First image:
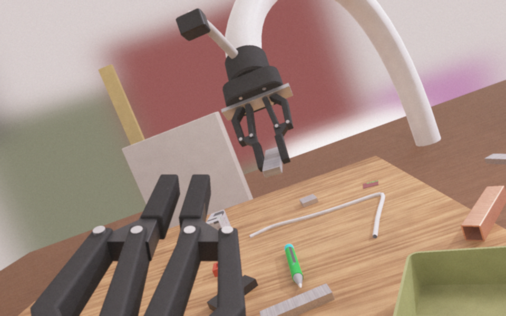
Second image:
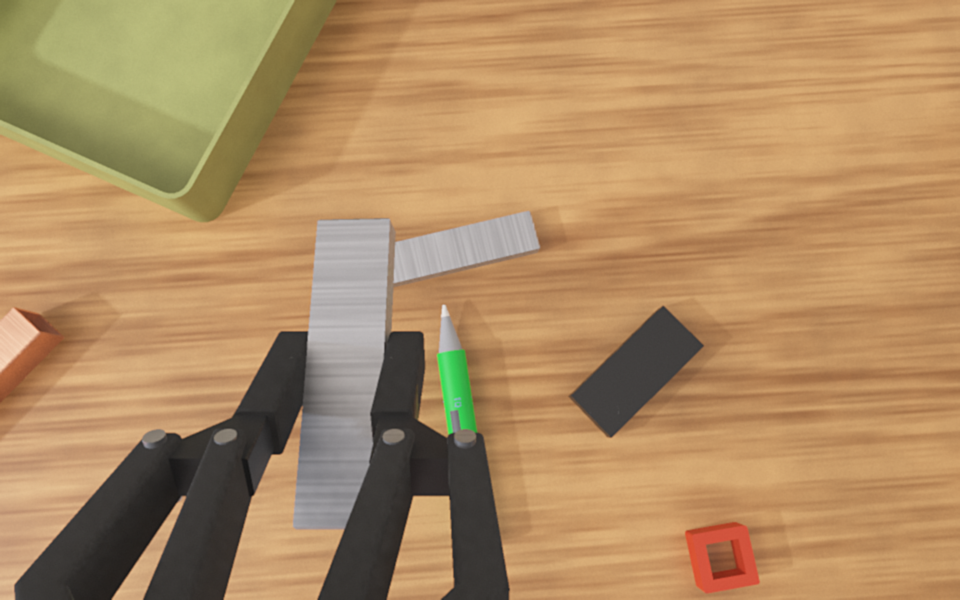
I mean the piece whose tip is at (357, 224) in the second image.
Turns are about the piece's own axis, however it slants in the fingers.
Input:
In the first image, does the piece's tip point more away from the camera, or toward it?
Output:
Toward
